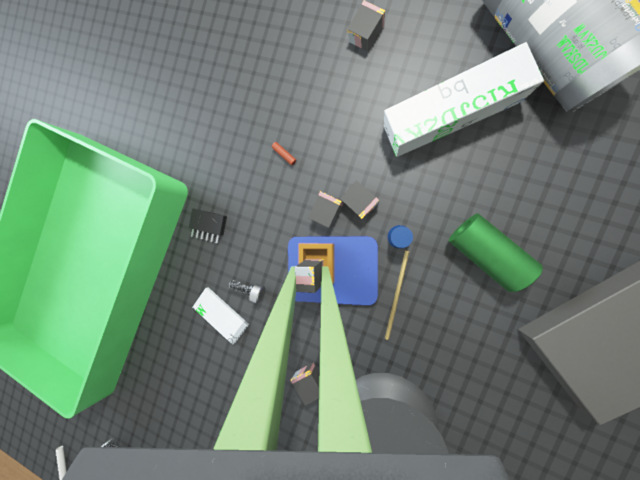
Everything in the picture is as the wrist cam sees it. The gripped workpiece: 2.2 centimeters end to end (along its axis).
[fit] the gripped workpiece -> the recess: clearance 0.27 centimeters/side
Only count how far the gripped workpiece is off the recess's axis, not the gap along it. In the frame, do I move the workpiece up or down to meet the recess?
up
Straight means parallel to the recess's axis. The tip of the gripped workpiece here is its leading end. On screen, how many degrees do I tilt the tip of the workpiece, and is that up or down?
8°, down
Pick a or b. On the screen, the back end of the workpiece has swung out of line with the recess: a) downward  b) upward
a
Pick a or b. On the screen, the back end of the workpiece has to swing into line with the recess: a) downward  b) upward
b
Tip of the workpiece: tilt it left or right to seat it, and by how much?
Left by 5°
